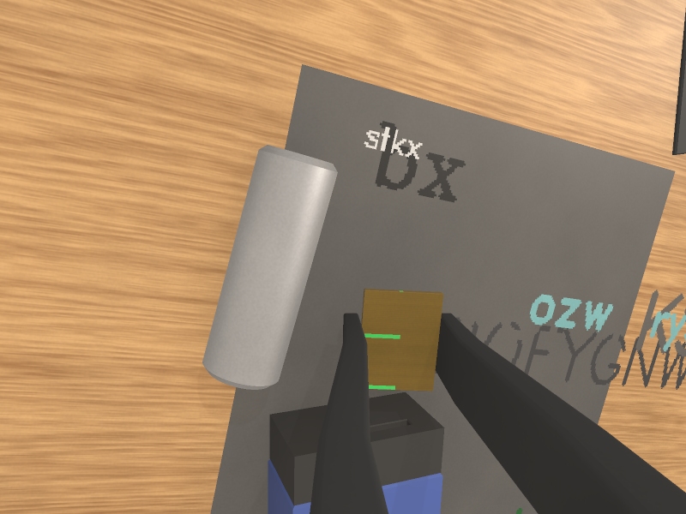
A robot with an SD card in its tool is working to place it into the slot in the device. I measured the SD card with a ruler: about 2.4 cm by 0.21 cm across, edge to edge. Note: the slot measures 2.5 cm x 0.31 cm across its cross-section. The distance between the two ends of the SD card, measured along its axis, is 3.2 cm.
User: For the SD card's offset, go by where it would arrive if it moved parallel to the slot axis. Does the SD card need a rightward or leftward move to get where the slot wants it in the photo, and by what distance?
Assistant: Leftward, 5.7 mm
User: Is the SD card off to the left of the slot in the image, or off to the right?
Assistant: It's off to the right.
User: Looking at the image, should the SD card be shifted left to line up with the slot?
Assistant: Yes
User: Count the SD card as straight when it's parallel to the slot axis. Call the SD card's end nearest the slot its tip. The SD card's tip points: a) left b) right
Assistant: a
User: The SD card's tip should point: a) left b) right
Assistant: b
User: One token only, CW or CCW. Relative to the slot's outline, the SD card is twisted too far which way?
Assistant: CW
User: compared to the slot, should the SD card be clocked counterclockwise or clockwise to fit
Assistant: counterclockwise
